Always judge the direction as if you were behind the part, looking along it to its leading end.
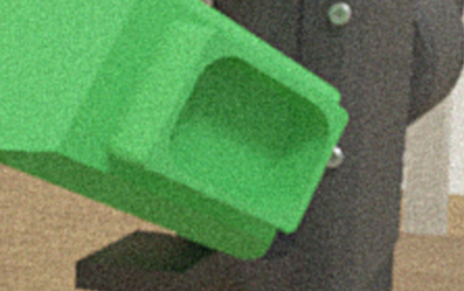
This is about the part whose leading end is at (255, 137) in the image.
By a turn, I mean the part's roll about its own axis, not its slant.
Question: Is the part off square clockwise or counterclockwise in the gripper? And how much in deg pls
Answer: counterclockwise, 28.4°
